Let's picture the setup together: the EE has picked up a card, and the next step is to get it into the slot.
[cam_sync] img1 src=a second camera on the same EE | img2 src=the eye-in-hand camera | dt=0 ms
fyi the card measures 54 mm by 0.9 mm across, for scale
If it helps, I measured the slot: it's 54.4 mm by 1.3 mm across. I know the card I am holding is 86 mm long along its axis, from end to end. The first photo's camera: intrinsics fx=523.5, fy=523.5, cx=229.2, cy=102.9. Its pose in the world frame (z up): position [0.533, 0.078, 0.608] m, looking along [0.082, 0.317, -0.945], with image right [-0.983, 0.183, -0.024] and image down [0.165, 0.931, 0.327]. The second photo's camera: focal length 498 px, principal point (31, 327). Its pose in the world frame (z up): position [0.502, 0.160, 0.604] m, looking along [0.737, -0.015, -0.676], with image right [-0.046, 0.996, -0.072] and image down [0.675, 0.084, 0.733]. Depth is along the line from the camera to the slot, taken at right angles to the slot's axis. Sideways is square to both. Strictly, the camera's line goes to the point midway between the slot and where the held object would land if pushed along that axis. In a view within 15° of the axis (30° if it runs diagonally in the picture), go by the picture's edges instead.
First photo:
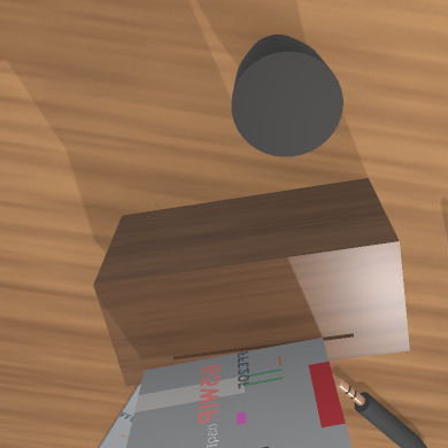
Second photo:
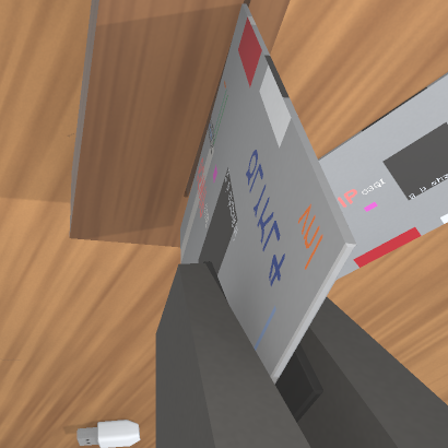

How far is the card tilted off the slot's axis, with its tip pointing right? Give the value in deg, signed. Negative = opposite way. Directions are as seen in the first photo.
-1.2
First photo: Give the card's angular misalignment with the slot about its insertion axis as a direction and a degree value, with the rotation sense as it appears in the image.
anticlockwise 1.6 deg
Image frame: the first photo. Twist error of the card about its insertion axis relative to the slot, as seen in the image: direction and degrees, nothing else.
counterclockwise 1.6°
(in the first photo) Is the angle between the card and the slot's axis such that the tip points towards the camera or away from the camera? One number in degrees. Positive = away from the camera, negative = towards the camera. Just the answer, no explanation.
7.6
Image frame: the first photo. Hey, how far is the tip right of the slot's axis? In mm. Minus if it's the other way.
-9
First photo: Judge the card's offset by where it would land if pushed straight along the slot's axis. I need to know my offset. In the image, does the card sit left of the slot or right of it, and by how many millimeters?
Left of it, 9 mm
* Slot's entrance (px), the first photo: (262, 346)
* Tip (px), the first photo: (233, 354)
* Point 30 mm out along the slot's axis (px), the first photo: (266, 441)
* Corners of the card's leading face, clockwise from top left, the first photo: (148, 369), (317, 337), (318, 340), (149, 371)
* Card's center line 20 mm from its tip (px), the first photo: (233, 406)
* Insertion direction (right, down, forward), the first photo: [0.02, -0.33, 0.94]
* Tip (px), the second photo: (208, 134)
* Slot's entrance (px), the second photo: (217, 94)
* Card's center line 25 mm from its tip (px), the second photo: (214, 184)
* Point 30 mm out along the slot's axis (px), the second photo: (246, 160)
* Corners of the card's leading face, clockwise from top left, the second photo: (239, 11), (244, 11), (184, 225), (181, 224)
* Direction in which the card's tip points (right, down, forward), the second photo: [0.20, -0.69, 0.70]
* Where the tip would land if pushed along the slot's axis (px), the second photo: (207, 131)
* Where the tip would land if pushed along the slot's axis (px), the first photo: (233, 351)
